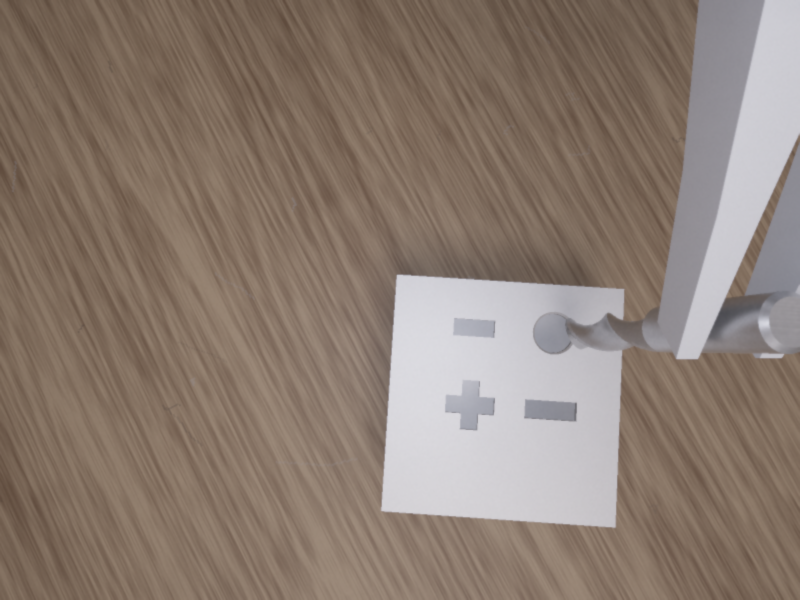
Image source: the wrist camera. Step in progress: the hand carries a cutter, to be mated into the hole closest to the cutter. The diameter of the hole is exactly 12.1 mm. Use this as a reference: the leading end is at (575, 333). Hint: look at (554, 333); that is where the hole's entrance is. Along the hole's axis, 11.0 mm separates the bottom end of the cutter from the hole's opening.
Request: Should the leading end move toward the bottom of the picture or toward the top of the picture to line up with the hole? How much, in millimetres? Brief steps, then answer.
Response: Leading end at (575, 333), hole at (554, 333)
Gap along the axis ≈ 11.0 mm
Pushed straight in, it lands at (565, 334)
Its miss has a component of 1.4 px toward the bottom of the picture
Scale that way ≈ 3.25 px/mm
Offset = 1.4 / 3.25 = 0.4 mm
So: 0.4 mm up

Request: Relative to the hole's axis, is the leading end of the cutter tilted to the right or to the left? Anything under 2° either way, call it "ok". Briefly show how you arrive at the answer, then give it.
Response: Leading end at (575, 333)
50 mm back along its center line: (671, 328)
If it were straight, that would be at (639, 328)
The difference has a component of 33.7 px to the right
At about 4.78 px/mm, that's 33.7 / 4.78 = 7.1 mm
Its back end leans asin(7.1 / 50) = 8° that way, so its leading end points to the left
So: left

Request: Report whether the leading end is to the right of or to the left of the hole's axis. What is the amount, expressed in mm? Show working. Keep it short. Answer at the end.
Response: Leading end at (575, 333), hole at (554, 333)
Gap along the axis ≈ 11.0 mm
Pushed straight in, it lands at (565, 334)
Its miss has a component of 11.2 px to the right
Scale that way ≈ 3.26 px/mm
Offset = 11.2 / 3.26 = 3.4 mm
So: 3.4 mm right
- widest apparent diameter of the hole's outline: 40 px
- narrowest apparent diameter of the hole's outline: 38 px
